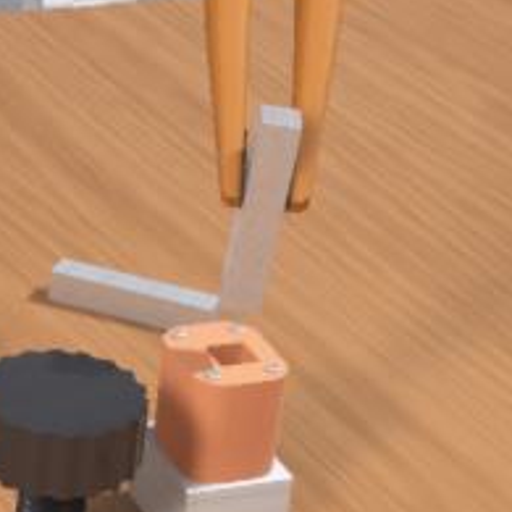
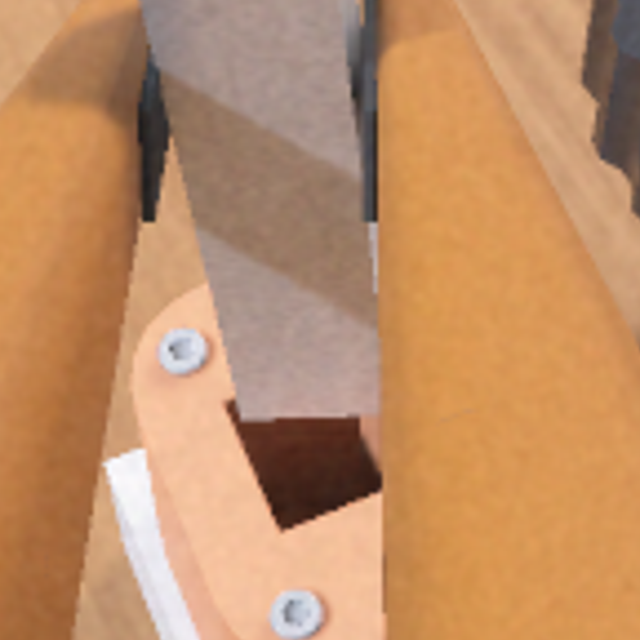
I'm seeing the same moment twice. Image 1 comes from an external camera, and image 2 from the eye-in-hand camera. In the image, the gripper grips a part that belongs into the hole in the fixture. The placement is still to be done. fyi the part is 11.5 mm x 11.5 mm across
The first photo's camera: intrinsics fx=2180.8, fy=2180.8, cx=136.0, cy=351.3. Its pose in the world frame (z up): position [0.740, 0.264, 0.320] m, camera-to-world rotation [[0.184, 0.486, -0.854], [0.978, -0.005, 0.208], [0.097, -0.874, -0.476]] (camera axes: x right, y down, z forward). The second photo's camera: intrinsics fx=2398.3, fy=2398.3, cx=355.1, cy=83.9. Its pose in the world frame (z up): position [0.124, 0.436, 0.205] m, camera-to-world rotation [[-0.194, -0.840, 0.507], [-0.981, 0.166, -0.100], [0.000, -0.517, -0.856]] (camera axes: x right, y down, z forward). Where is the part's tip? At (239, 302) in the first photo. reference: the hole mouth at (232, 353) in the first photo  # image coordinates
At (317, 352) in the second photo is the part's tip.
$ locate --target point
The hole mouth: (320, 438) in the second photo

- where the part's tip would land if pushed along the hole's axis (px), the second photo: (320, 438)
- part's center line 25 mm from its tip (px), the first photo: (256, 227)
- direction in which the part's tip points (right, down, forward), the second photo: [0.07, 0.56, 0.82]
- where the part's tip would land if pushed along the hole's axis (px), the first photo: (232, 353)
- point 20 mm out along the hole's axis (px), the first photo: (240, 292)
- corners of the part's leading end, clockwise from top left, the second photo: (245, 289), (391, 284), (392, 417), (241, 421)
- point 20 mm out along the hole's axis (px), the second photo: (317, 335)

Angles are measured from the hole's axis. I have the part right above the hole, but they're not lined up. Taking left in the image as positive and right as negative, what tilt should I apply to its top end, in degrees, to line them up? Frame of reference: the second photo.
-4°

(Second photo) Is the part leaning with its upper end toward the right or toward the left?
Its upper end is leaning toward the left.
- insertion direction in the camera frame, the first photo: [-0.10, 0.87, 0.48]

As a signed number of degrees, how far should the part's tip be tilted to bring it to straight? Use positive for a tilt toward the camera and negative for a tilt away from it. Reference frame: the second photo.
-3°
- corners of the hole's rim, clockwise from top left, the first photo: (204, 345), (242, 341), (260, 361), (221, 366)

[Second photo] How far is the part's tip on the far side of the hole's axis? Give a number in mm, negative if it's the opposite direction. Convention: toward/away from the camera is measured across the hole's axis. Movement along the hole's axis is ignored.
0.0

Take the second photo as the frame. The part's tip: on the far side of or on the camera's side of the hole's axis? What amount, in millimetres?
0.0 mm

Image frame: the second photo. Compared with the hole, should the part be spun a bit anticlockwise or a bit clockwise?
anticlockwise

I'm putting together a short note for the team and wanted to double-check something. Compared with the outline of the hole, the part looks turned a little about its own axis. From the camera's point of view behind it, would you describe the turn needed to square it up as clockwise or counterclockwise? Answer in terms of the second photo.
Counterclockwise
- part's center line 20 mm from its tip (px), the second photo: (294, 217)

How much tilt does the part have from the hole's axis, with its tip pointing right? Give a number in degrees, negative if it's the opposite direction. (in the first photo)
-4

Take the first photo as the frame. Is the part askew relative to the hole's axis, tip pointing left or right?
left
